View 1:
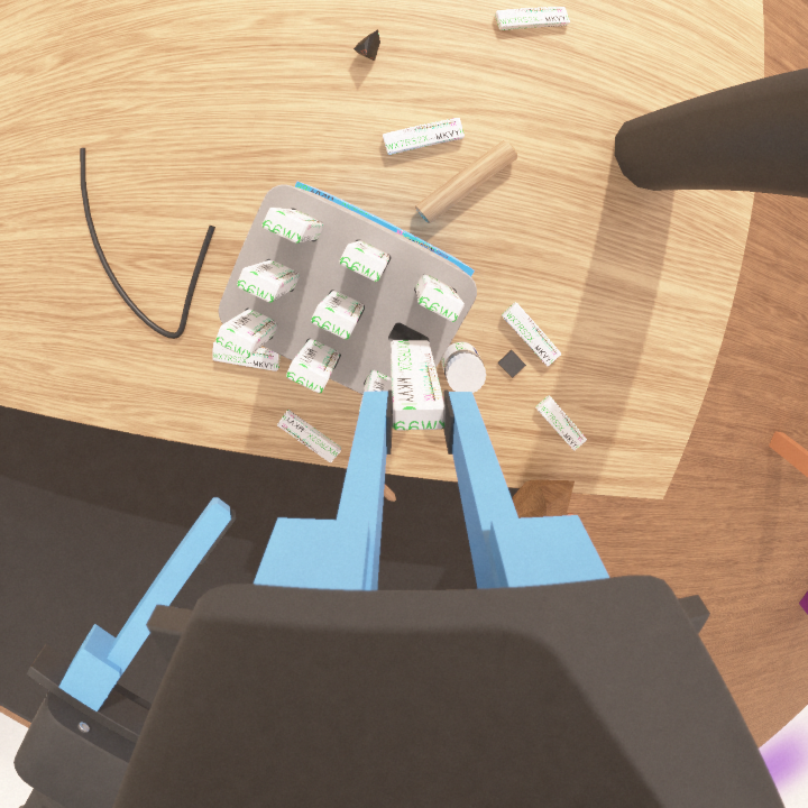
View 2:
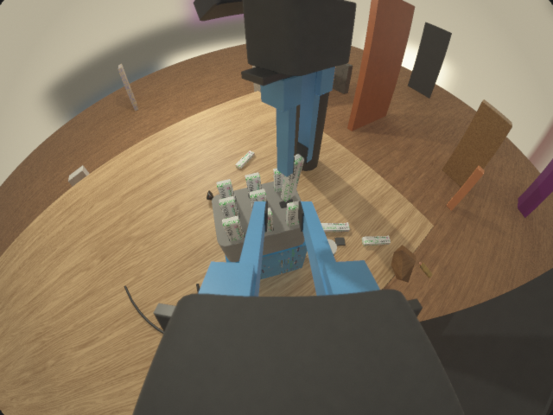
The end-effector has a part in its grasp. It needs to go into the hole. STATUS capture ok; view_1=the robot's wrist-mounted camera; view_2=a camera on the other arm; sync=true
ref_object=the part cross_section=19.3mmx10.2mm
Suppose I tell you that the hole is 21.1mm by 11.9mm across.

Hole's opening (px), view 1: [408, 339]
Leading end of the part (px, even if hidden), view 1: [409, 349]
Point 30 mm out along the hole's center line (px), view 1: [409, 355]
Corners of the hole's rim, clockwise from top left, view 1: [396, 320], [431, 338], [420, 357], [386, 339]
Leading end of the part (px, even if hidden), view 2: [287, 196]
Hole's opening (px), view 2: [287, 203]
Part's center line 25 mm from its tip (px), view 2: [290, 184]
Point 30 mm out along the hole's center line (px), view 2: [287, 190]
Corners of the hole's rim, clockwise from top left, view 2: [278, 202], [292, 198], [295, 205], [281, 208]
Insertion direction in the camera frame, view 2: [0.02, 0.56, 0.83]
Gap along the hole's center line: 17.7 mm
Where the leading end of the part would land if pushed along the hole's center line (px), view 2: [287, 203]
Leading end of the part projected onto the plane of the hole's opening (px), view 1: [409, 340]
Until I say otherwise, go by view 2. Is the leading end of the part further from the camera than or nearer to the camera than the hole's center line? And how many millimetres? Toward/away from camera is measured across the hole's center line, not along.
0.3 mm nearer
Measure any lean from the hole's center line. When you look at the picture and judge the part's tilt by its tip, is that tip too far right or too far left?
The tip is too far left.
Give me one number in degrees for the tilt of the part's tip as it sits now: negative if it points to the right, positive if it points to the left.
+5.6°
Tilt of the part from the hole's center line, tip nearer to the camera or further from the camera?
Further
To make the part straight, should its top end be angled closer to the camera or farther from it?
It should be angled farther from the camera.
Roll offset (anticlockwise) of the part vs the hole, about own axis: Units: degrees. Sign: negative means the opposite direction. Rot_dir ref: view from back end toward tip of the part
+27.9
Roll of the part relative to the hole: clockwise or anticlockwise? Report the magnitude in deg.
27.9° anticlockwise
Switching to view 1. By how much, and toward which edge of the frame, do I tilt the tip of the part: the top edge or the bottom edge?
5.6° toward the bottom edge
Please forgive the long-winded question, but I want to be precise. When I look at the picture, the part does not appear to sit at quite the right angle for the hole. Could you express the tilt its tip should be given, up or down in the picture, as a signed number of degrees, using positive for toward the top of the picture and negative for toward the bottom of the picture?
-5.6°
